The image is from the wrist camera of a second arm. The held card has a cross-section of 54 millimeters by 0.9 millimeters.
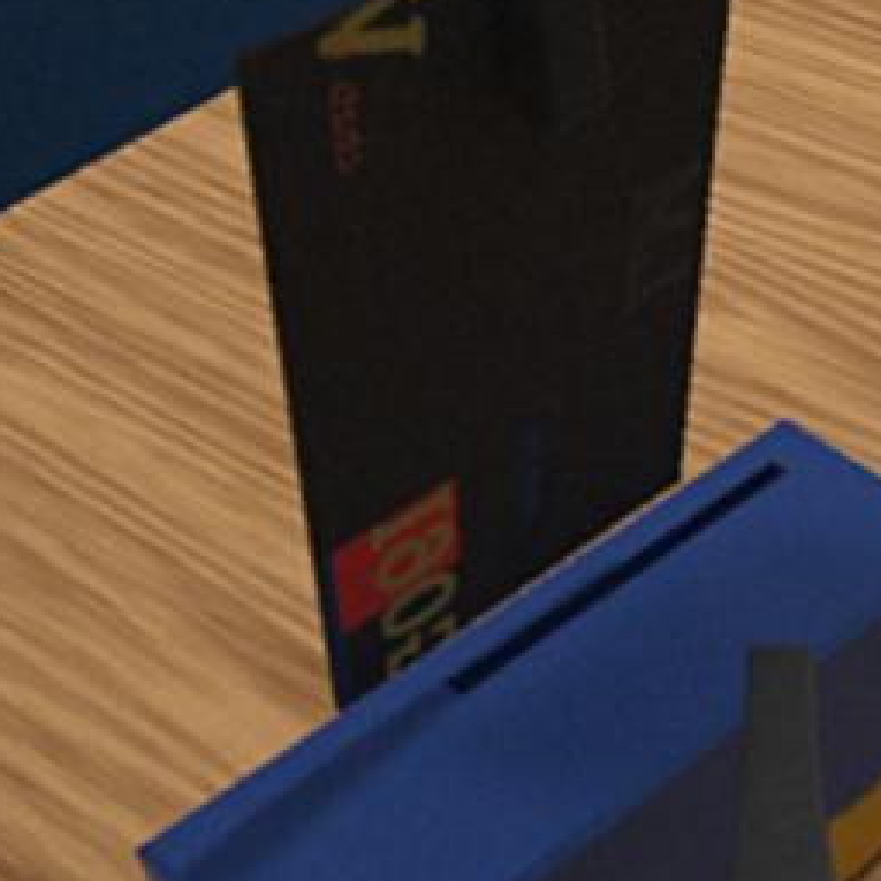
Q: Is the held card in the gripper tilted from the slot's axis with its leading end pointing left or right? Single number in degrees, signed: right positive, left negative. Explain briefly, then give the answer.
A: Leading end at [519, 589]
50 mm back along its center line: [517, 274]
If it were straight, that would be at [461, 239]
The difference has a component of 52.1 px right
At about 10.18 px/mm, that's 52.1 / 10.18 = 5.1 mm
Its top leans asin(5.1 / 50) = 6° that way, so its leading end points left
Answer: -6
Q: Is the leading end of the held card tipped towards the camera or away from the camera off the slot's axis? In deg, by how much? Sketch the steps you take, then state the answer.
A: If it were straight, the held card would be seen about 45° from end-on
It's seen about 38° from end-on
Its top leans 45 - 38 = 7° towards the camera, so its leading end points away from the camera
Answer: Away, 7 degrees
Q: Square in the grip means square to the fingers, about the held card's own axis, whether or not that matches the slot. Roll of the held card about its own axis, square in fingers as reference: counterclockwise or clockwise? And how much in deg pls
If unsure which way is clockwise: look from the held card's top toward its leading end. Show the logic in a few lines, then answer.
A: Across its leading end, its midline runs from [347, 705] to [670, 486]
Square in the fingers, that would run from [347, 705] to [670, 486]
So it's rolled about 0°
Answer: 0 degrees
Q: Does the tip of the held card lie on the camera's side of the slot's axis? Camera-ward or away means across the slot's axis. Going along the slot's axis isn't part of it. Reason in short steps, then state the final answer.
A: Leading end at [519, 589], slot at [628, 569]
Gap along the axis ≈ 6.0 mm
Pushed straight in, it lands at [525, 623]
Its miss has a component of 40.1 px towards the camera
Scale that way ≈ 5.63 px/mm
Offset = 40.1 / 5.63 = 7.1 mm
Answer: Yes
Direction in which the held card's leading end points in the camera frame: [-0.12, 0.62, 0.77]
